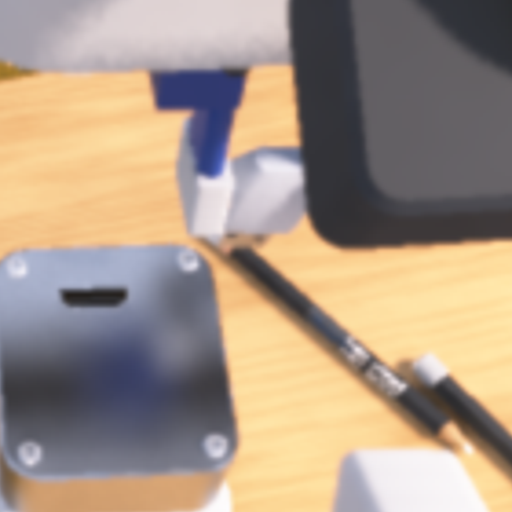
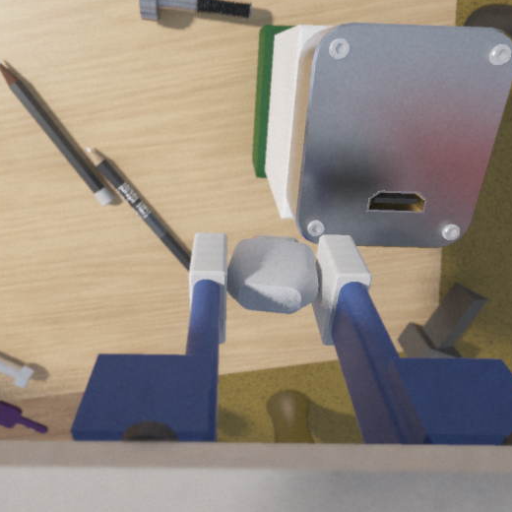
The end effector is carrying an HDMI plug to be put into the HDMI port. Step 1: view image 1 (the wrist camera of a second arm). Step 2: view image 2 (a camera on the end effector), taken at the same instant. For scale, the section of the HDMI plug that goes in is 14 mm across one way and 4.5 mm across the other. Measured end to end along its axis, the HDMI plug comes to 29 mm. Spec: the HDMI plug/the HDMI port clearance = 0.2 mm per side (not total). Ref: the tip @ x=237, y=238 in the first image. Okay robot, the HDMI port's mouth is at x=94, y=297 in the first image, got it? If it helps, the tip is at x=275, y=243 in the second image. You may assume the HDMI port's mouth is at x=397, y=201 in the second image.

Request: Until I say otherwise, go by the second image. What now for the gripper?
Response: Swing the HDMI plug's back end 9° to the right and 3° toward the bottom of the picture, pivoting on its tip. Move the HDMI plug 31.8 mm to the right and 10.9 mm toward the top of the picture. Then push it straight in.
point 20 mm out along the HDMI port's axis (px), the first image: x=102, y=242
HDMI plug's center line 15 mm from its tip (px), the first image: x=261, y=199
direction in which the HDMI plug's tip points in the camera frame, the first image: [-0.17, 0.43, 0.89]
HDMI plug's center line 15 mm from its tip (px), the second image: x=272, y=268
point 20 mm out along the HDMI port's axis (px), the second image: x=434, y=233
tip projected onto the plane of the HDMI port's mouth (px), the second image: x=274, y=239
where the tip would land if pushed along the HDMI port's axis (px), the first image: x=235, y=244
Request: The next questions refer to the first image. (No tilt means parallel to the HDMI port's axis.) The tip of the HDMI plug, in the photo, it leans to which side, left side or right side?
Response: left
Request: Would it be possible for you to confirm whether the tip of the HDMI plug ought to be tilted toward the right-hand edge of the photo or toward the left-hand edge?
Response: It ought to be tilted toward the right-hand edge.
